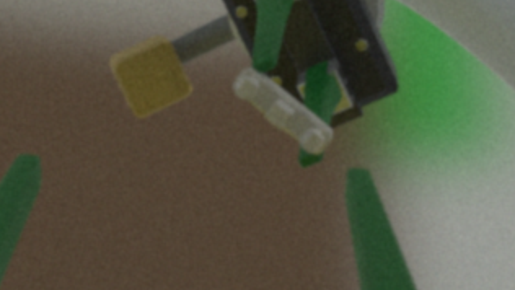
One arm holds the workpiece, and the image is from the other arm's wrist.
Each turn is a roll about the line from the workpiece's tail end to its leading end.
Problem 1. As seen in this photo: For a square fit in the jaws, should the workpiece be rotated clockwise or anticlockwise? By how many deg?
clockwise, 26°
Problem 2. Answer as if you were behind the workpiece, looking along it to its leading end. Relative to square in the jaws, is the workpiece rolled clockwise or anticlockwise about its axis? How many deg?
clockwise, 26°
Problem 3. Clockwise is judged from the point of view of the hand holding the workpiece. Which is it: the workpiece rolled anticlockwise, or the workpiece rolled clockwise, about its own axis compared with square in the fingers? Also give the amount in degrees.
clockwise, 26°
